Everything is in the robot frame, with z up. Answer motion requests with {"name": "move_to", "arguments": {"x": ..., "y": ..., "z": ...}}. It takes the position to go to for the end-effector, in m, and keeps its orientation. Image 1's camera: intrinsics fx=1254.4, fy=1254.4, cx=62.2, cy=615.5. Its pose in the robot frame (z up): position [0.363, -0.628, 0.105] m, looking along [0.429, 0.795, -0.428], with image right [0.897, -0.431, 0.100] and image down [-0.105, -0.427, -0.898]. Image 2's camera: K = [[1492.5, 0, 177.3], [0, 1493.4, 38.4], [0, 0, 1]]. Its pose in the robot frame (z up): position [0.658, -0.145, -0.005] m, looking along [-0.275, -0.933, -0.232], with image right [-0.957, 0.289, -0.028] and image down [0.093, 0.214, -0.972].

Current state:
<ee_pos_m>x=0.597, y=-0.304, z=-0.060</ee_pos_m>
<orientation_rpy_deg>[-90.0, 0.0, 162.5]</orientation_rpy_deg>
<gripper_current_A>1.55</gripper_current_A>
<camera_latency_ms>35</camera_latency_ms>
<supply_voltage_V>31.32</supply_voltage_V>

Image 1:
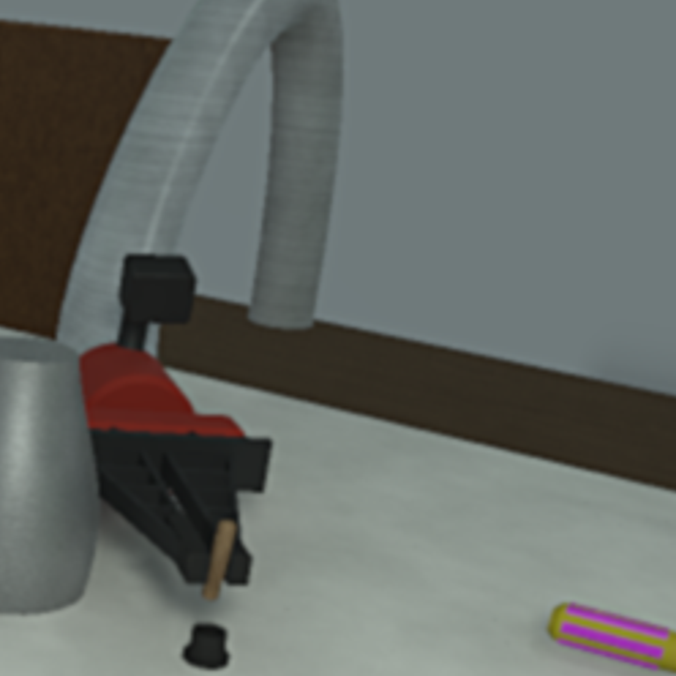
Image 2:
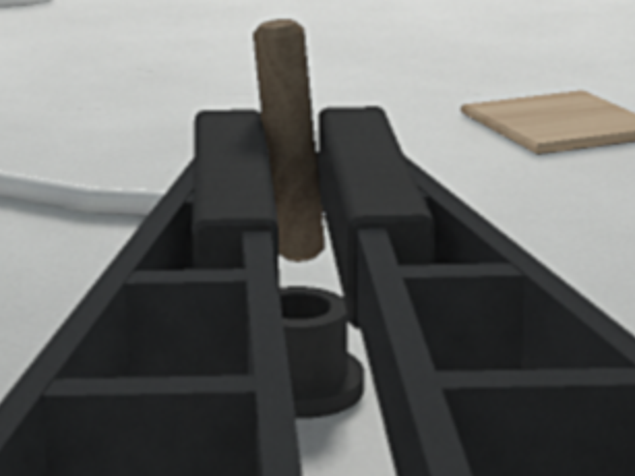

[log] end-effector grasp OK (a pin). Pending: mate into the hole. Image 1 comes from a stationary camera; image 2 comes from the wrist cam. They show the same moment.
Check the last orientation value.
[-90.0, 0.0, 162.5]
